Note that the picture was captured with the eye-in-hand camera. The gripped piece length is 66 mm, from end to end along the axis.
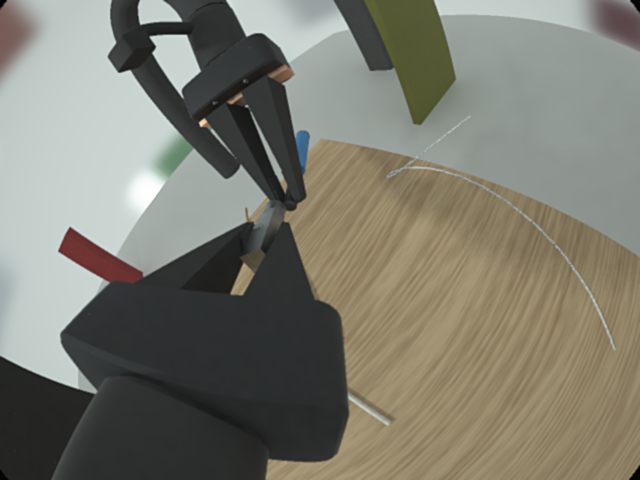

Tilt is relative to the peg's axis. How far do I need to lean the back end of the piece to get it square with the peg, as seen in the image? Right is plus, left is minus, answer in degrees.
3°
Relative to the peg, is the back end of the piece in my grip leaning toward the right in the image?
No
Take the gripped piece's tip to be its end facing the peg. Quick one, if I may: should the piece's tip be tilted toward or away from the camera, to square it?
Toward
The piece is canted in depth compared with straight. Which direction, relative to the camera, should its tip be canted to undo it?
Toward the camera
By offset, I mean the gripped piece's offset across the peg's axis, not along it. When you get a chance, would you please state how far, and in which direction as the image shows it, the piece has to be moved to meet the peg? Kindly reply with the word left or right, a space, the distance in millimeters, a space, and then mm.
right 12 mm
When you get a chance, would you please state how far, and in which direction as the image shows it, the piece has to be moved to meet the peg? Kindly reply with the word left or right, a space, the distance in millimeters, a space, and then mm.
right 12 mm
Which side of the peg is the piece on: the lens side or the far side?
the far side
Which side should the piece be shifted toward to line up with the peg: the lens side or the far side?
the lens side
